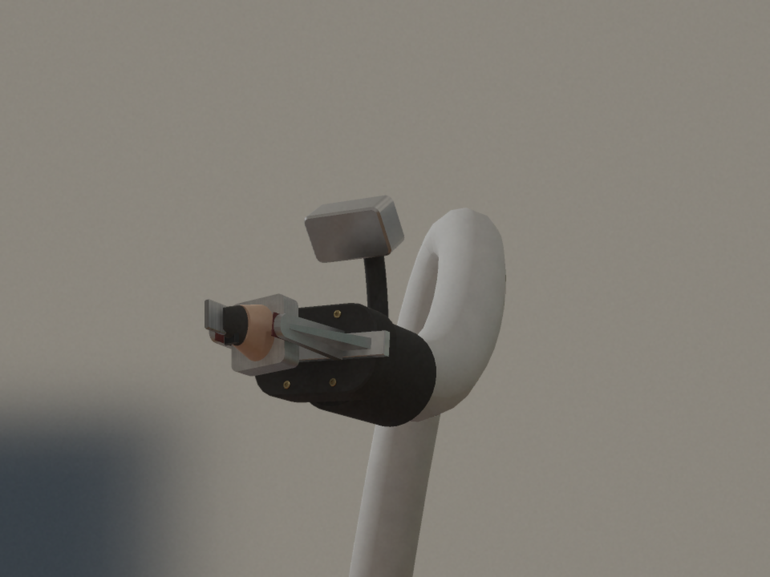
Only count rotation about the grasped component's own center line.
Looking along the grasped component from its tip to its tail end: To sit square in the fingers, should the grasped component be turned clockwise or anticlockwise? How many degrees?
clockwise, 7°
